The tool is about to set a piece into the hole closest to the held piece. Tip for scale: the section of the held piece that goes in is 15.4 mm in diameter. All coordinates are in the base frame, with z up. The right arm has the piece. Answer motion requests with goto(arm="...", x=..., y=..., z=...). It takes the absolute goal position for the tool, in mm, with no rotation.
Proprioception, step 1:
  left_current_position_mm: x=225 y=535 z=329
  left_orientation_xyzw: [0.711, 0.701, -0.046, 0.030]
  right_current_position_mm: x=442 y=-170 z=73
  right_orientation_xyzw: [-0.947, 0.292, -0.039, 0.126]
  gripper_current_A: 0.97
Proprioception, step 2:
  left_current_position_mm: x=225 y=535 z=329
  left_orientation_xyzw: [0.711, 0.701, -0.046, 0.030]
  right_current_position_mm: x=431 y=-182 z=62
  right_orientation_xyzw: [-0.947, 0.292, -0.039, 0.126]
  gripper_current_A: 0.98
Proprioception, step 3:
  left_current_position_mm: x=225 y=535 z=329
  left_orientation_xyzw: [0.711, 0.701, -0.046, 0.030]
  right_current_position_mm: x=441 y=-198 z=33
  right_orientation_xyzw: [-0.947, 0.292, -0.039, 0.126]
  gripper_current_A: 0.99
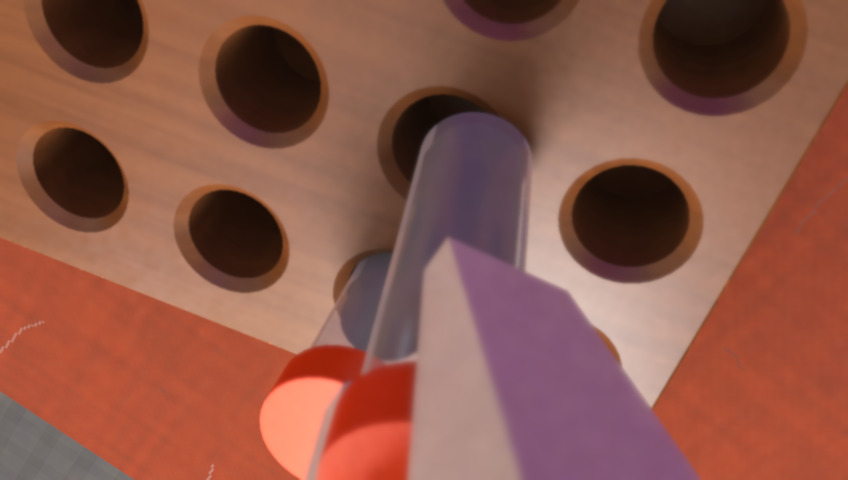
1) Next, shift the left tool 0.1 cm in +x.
goto(arm="left", x=226, y=535, z=329)
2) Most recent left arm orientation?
[0.711, 0.701, -0.046, 0.030]
